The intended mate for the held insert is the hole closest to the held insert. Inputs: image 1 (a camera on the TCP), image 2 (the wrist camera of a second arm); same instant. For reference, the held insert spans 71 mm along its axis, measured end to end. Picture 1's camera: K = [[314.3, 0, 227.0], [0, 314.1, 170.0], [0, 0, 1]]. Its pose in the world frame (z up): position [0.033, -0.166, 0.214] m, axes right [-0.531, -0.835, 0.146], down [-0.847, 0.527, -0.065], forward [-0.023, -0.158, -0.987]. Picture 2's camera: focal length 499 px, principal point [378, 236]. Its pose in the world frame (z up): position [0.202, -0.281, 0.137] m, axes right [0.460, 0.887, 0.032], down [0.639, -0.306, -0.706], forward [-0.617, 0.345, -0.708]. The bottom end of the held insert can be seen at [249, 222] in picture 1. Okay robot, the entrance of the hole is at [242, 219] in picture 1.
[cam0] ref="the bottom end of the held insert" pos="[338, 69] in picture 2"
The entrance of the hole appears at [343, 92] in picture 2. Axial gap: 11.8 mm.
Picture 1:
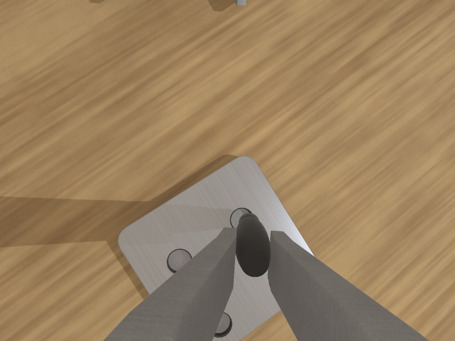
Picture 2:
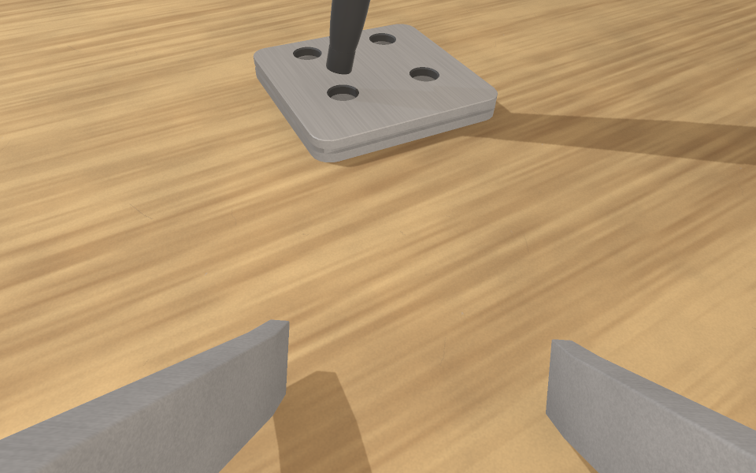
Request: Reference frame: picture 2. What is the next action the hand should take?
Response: Swing the held insert's tail end 11 deg left and 5 deg toward the camera, pivoting on its tip. Move the held insert 2 mm right and 1 mm toward the camera. Then slide it straight in.
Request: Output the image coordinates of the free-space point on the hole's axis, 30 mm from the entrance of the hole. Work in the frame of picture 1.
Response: [252, 224]
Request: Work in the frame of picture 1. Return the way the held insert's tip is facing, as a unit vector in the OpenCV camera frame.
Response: [0.04, -0.06, 1.00]
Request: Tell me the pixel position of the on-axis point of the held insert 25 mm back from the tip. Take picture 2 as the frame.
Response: [348, 15]
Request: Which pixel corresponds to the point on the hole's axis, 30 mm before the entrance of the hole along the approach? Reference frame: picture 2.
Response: [341, 32]
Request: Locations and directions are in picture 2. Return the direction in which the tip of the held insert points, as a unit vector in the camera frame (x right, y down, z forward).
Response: [-0.22, 0.76, 0.61]
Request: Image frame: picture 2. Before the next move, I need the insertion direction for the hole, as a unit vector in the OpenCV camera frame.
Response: [-0.03, 0.71, 0.71]
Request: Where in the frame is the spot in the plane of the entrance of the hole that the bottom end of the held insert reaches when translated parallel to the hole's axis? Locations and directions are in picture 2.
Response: [339, 91]
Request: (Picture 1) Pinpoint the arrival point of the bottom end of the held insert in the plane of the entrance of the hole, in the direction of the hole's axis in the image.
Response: [245, 221]
